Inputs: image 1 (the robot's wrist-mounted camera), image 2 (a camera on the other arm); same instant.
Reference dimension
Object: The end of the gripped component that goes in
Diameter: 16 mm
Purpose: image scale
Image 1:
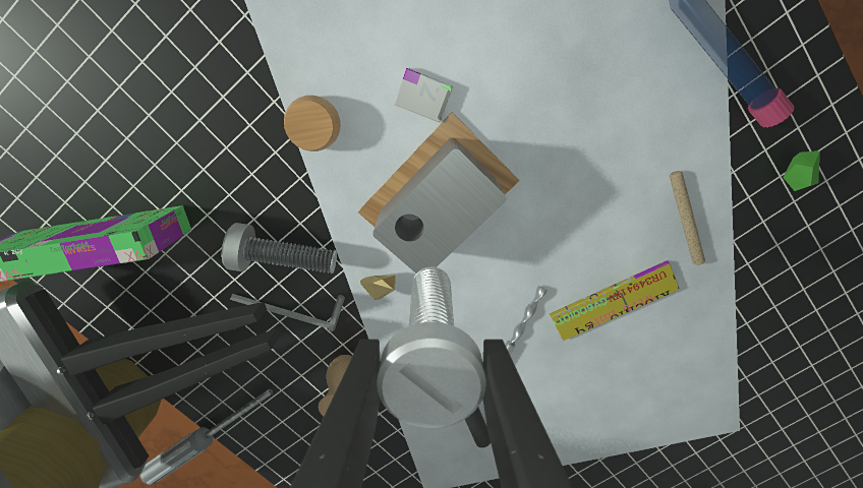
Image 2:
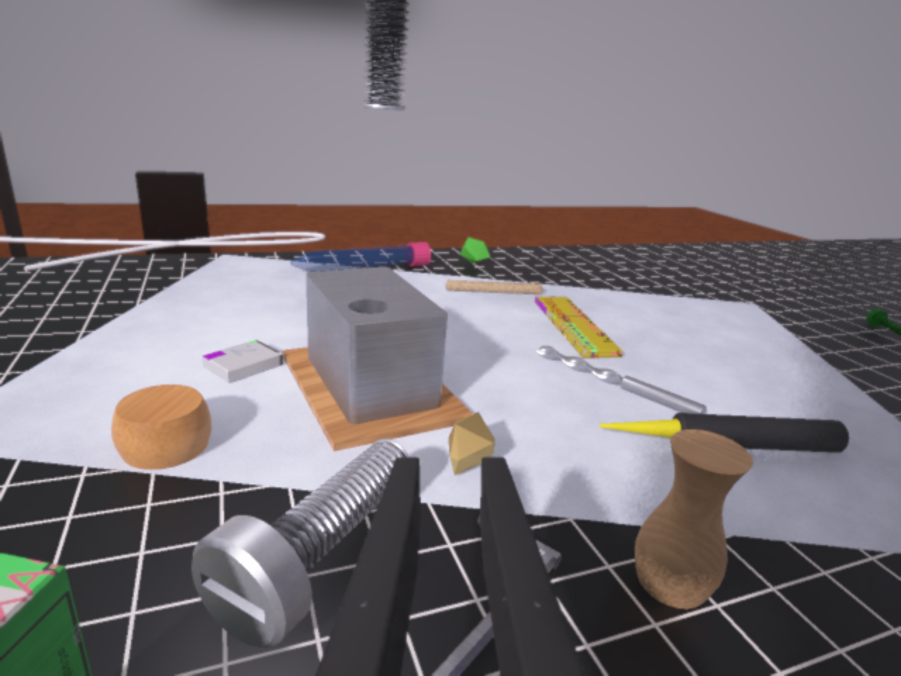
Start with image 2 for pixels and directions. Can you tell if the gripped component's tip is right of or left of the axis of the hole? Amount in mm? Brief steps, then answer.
Tip at [384, 108], hole at [369, 306]
Gap along the axis ≈ 73.7 mm
Pushed straight in, it lands at [379, 296]
Its miss has a component of 10.2 px right
Scale that way ≈ 2.46 px/mm
Offset = 10.2 / 2.46 = 4.1 mm
=> right, 4.1 mm

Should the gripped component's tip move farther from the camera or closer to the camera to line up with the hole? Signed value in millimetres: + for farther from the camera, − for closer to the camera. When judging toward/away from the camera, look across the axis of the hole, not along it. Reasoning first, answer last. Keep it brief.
Image 2: tip at [384, 108], hole at [369, 306]
Image 1: tip at [431, 283], hole at [409, 227]
Let g be the gap along the axis, d the offset away from image 2's camera, and s the offset to the right in image 2
s ≈ 4.1 mm
In image 2 it looks 73.2 mm out along the axis: 0.94 g + 0.35 d = 73.2
In image 1 it looks 12.1 mm across the axis (right is positive): 0.83 d + 0.56 s = 12.1
Solving: g = 73.5 mm, d = 11.8 mm
=> -11.8
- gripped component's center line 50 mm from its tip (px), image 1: [431, 353]
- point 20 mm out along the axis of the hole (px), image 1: [407, 240]
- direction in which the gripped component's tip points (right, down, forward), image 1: [0.00, -0.36, 0.93]
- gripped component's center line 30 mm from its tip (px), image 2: [386, 16]
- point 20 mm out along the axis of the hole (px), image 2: [369, 257]
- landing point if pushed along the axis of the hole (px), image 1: [431, 225]

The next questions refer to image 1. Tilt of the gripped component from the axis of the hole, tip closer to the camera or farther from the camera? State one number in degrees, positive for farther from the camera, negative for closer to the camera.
0

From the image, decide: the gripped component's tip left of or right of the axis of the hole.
right

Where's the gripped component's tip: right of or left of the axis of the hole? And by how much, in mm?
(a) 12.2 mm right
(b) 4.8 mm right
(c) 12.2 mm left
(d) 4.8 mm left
a
